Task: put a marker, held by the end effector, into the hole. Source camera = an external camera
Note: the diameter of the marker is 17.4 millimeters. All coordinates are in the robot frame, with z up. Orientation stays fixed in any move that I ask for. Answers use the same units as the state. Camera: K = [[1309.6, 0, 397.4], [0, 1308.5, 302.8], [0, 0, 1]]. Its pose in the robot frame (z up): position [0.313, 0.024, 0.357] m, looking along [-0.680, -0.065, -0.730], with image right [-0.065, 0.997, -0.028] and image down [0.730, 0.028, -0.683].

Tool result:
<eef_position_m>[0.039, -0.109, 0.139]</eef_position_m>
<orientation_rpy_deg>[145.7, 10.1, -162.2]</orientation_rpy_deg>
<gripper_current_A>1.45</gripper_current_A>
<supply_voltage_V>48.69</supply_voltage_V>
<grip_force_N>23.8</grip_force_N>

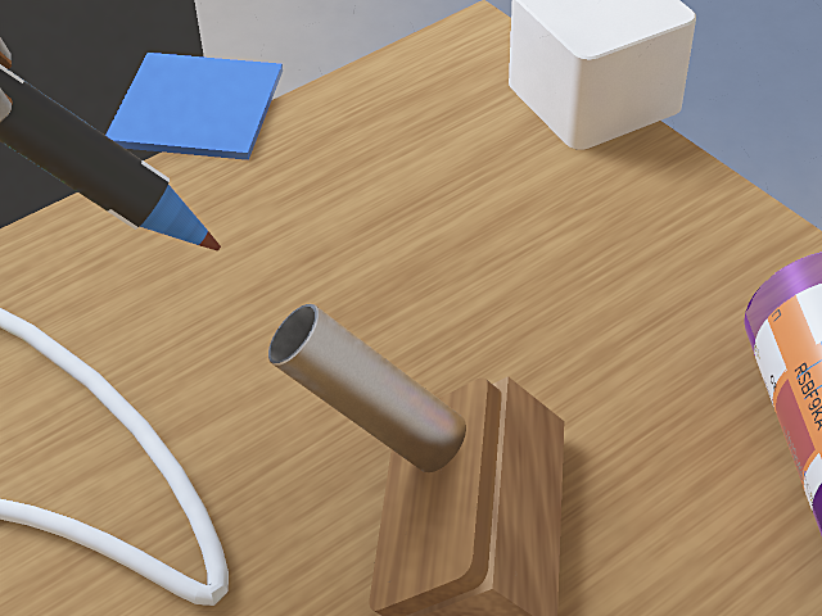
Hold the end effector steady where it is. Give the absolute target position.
[0.039, -0.109, 0.139]

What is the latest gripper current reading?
1.45 A

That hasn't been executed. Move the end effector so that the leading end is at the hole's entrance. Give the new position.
[0.049, -0.089, 0.114]
